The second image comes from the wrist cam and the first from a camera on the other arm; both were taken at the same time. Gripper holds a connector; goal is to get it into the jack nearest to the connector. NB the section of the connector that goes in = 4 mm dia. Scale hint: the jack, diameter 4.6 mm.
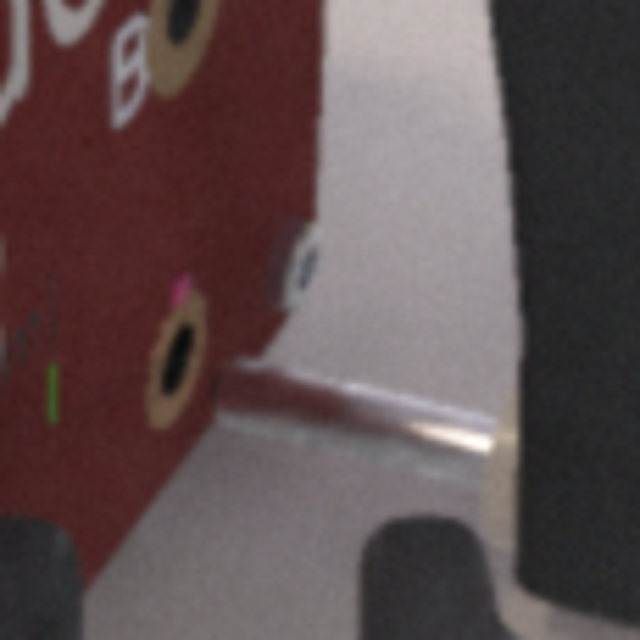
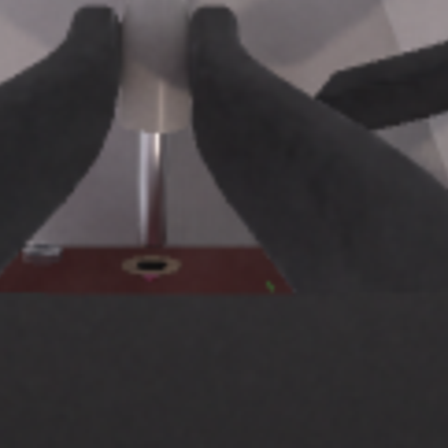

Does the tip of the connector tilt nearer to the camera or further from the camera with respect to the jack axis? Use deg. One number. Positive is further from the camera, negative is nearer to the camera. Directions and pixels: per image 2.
3.7
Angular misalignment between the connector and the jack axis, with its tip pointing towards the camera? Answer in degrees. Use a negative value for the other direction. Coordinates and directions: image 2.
-3.7
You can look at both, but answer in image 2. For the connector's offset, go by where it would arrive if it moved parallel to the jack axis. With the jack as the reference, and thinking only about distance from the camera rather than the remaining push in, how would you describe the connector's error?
Further from the camera than the target
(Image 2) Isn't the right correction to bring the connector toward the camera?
Yes
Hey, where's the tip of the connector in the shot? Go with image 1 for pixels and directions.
(220, 388)
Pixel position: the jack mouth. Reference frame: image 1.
(176, 360)
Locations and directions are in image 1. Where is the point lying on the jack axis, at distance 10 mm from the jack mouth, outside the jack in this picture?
(337, 405)
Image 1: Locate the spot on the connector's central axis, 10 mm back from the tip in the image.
(380, 427)
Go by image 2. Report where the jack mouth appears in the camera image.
(151, 265)
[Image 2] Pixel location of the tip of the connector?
(151, 244)
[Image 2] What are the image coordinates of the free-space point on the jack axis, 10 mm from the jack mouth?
(150, 197)
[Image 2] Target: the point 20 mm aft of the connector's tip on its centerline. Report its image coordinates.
(154, 108)
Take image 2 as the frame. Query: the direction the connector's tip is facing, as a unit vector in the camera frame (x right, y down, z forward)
[-0.02, 0.98, 0.18]
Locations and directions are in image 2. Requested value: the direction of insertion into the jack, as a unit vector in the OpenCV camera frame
[0.00, 0.99, 0.12]
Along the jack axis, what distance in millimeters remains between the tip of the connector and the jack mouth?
2.8 mm
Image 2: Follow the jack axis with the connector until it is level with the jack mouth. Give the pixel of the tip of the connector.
(152, 263)
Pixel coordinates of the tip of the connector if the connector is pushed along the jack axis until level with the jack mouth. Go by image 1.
(176, 375)
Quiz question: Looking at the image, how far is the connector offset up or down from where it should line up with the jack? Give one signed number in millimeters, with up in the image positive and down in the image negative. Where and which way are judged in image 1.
-0.9 mm
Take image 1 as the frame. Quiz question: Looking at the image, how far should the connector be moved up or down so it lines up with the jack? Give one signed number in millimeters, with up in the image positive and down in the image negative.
+0.9 mm
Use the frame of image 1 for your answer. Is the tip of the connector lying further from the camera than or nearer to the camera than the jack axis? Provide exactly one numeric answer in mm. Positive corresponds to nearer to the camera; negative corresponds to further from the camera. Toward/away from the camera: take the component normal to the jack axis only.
-0.6
